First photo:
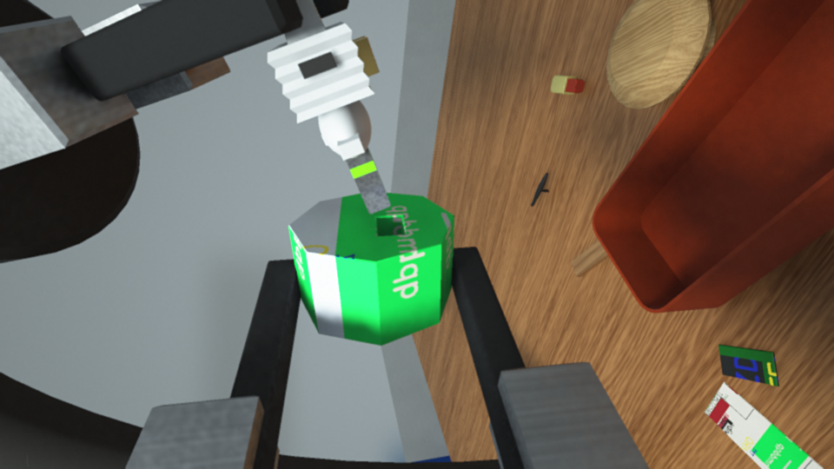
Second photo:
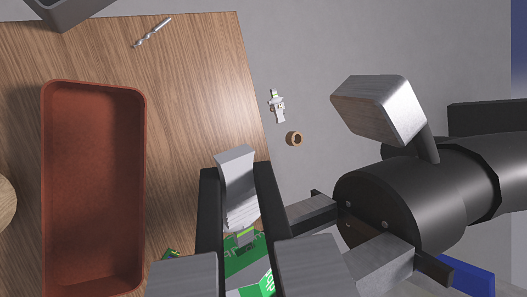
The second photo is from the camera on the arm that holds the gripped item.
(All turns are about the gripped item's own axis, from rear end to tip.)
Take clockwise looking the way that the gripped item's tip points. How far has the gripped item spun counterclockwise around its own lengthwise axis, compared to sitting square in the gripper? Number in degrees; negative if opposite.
24
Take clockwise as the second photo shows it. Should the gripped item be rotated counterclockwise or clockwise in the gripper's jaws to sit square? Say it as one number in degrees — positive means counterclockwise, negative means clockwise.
-24
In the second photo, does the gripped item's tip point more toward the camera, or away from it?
Away
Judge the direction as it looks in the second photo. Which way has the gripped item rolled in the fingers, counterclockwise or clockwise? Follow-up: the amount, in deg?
24° counterclockwise
